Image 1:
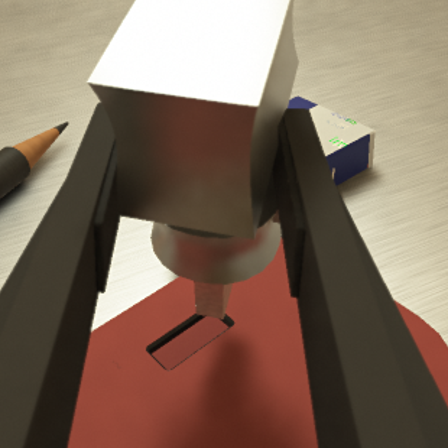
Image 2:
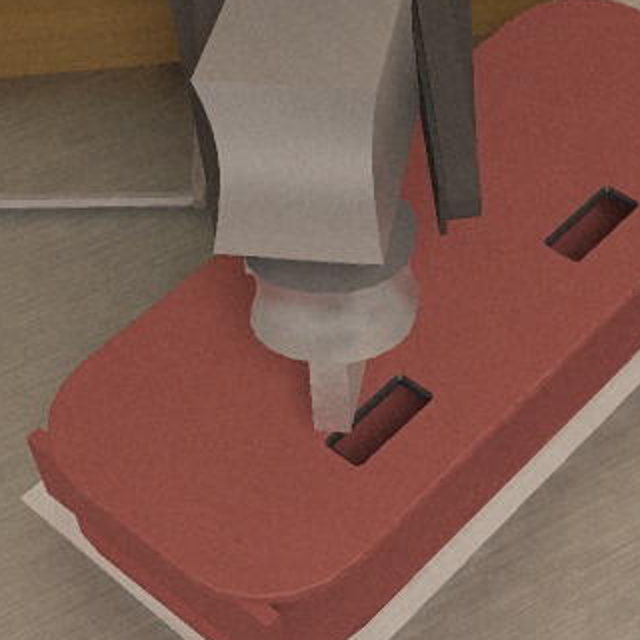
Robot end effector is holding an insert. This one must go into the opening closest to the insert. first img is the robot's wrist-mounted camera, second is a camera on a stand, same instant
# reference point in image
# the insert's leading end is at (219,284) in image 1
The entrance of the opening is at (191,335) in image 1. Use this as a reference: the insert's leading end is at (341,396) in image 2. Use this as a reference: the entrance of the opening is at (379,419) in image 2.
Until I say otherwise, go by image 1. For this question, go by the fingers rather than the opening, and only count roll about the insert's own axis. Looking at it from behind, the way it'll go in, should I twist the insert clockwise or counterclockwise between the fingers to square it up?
counterclockwise
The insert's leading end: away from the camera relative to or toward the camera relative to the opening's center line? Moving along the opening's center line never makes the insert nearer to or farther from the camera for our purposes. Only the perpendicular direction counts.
away
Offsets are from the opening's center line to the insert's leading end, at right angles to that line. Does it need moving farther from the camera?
No.
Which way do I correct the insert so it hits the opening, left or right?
left
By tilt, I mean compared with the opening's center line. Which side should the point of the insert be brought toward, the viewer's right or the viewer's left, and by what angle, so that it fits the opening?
The viewer's left, 2°
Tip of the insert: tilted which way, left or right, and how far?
2° to the right
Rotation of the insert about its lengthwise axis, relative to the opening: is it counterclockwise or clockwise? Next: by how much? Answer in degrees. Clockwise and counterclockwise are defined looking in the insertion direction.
counterclockwise, 34°
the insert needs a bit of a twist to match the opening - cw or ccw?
cw
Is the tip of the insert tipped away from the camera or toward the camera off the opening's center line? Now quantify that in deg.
away, 10°
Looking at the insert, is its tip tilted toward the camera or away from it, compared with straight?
away
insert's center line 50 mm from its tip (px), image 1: (214,107)
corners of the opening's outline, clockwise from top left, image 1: (147,348), (211,305), (232,322), (168,368)
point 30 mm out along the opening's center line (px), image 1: (190,229)
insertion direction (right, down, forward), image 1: [-0.02, 0.86, 0.50]
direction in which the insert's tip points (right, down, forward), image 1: [0.02, 0.77, 0.64]
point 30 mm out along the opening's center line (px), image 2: (370,302)
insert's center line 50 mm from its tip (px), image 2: (324,133)
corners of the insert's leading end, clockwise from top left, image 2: (332,362), (365,364), (350,433), (315,430)
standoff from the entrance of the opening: 11.8 mm
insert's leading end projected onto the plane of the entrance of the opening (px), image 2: (346,440)
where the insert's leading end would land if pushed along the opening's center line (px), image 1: (218,322)
